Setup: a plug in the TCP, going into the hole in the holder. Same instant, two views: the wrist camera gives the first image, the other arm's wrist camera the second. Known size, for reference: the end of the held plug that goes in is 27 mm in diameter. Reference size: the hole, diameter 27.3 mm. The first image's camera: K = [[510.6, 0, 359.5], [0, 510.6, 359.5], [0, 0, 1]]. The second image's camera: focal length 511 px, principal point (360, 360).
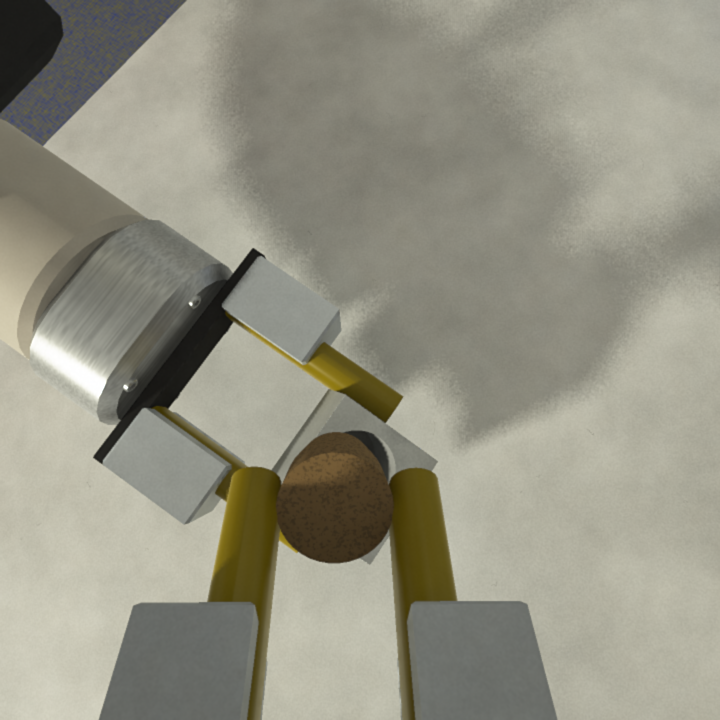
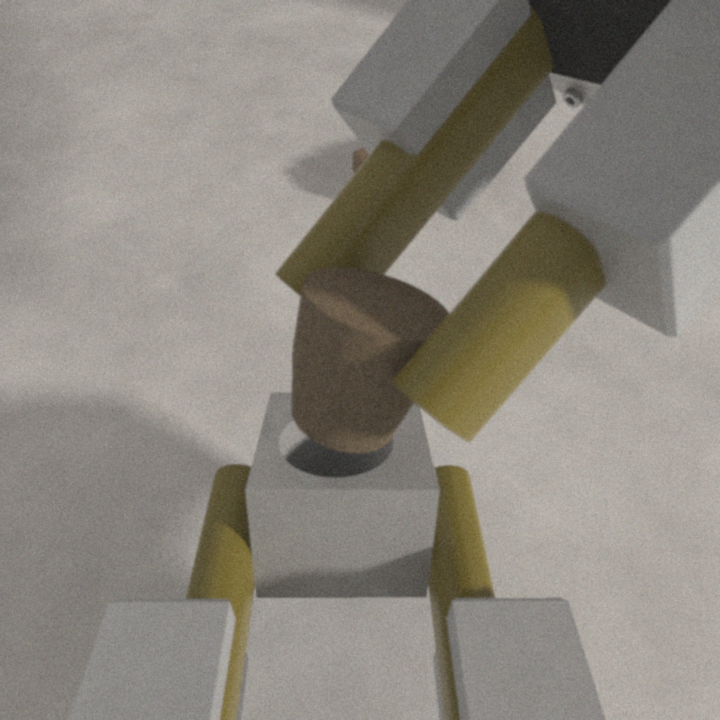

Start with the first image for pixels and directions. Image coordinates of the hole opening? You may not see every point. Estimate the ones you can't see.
(355, 472)
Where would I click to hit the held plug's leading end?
(335, 467)
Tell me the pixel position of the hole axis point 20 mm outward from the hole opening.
(370, 486)
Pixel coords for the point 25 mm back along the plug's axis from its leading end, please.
(335, 504)
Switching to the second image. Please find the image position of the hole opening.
(336, 439)
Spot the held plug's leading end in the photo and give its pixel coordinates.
(342, 417)
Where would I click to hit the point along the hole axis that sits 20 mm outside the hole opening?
(336, 366)
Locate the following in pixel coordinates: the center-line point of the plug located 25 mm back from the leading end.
(375, 312)
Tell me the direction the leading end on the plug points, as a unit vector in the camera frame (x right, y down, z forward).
[-0.26, 0.83, 0.49]
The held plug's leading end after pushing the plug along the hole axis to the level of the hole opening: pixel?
(342, 466)
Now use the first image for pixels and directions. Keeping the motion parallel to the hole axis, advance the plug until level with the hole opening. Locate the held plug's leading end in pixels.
(328, 459)
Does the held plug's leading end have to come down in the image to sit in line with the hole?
Yes
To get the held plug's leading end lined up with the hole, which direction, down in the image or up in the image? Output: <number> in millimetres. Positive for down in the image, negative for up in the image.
4.5
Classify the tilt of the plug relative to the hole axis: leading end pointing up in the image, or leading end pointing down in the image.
Up
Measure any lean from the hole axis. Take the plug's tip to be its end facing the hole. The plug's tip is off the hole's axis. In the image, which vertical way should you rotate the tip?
Down
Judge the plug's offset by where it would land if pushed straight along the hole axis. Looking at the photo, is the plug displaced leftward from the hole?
Yes
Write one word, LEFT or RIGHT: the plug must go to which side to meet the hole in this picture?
RIGHT
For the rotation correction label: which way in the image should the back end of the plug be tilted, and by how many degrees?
Right, 10.5°
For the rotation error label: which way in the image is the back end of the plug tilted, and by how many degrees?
Left, 10.5°
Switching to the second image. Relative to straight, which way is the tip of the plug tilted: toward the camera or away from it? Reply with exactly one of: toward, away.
away
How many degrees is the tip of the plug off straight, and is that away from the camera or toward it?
3.5°, away from the camera
